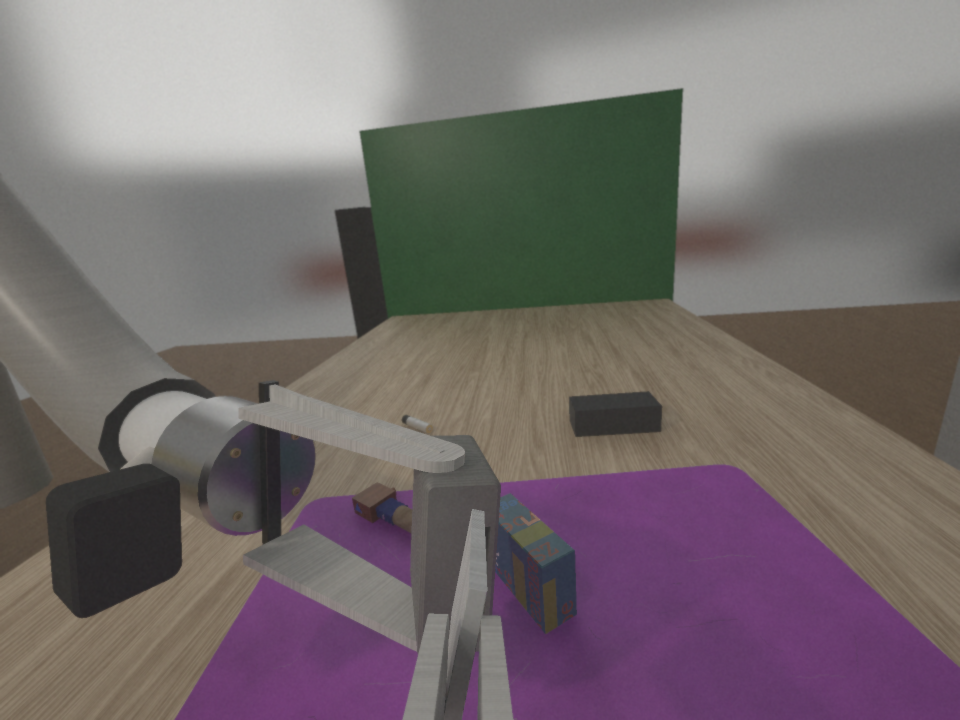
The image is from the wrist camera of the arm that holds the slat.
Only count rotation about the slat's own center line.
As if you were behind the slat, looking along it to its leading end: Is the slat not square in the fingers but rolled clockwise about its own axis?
yes
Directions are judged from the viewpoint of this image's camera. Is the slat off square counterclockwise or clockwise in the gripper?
clockwise
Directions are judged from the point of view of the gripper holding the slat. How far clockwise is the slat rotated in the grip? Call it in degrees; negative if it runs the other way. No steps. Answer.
9
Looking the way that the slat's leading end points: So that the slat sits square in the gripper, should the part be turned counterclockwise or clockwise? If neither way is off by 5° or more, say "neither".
counterclockwise
